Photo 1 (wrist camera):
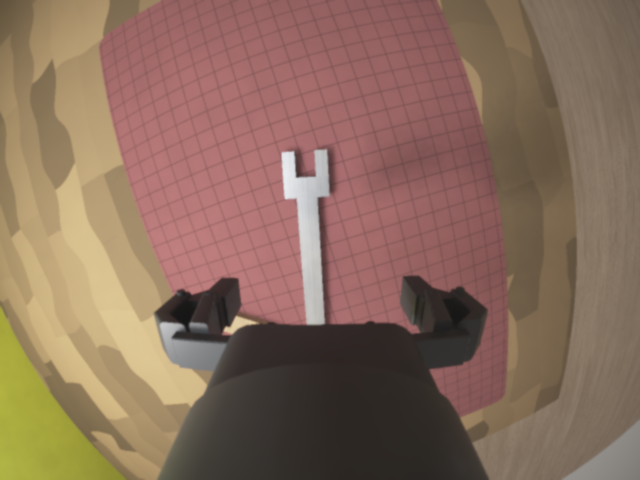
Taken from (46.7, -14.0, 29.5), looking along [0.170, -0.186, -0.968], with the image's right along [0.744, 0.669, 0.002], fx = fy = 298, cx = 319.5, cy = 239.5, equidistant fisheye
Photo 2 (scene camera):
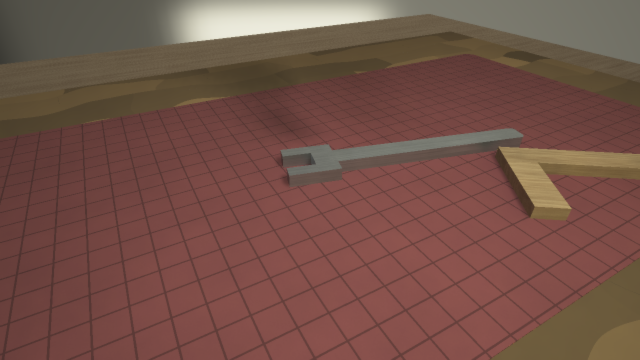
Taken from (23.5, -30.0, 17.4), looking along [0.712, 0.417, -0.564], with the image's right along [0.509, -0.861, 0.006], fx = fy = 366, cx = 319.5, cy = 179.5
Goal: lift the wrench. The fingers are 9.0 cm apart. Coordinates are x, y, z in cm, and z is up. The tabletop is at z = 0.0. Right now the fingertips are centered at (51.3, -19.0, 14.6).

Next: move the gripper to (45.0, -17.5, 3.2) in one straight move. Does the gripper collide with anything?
No.

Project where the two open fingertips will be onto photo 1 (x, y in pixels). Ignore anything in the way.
(229, 183) and (329, 180)

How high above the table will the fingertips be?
3.2 cm

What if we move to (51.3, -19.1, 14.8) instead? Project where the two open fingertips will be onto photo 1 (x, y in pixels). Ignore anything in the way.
(238, 294) and (400, 292)

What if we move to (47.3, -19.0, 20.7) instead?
(124, 287) and (366, 292)

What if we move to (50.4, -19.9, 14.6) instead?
(219, 292) and (379, 292)

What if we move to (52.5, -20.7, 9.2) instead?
(257, 286) and (377, 285)

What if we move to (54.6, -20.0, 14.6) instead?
(274, 337) and (423, 332)

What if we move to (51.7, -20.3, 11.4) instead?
(245, 288) and (378, 287)

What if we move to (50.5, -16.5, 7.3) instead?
(276, 223) and (392, 222)

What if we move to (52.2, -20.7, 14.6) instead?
(236, 319) and (390, 318)
